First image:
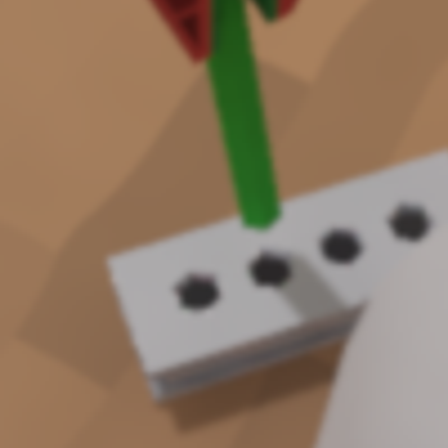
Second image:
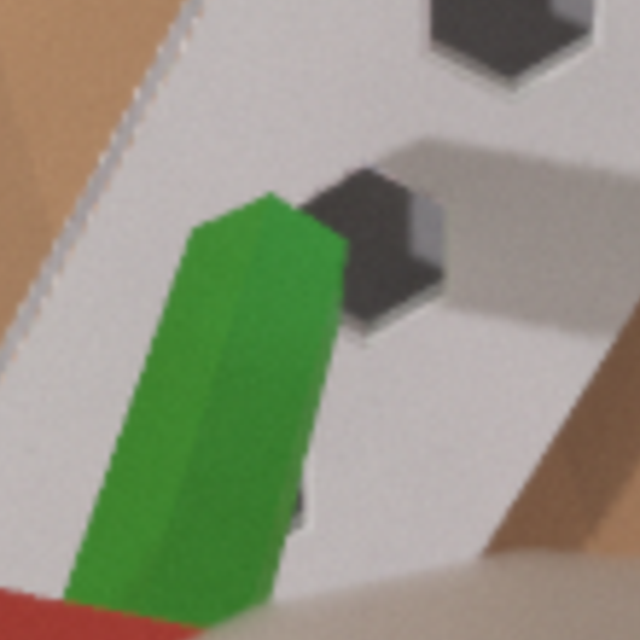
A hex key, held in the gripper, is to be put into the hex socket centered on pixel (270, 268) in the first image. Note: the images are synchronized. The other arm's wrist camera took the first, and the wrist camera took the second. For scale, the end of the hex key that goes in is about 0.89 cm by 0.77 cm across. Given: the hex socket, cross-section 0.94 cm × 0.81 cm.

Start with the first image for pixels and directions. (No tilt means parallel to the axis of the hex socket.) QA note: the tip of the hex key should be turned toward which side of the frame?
Left
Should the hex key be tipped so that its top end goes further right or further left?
right
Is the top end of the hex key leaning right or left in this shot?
Left.
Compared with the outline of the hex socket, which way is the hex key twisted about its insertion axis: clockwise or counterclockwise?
It's twisted clockwise.
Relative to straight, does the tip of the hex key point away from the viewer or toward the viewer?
toward
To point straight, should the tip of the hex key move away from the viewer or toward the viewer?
away
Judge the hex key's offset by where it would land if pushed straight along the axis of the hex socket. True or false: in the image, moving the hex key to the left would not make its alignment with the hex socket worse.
False
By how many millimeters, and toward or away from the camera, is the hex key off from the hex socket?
5.5 mm away from the camera.
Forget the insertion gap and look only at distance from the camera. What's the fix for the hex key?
Move it toward the camera.
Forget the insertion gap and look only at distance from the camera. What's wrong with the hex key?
Too far from the camera.
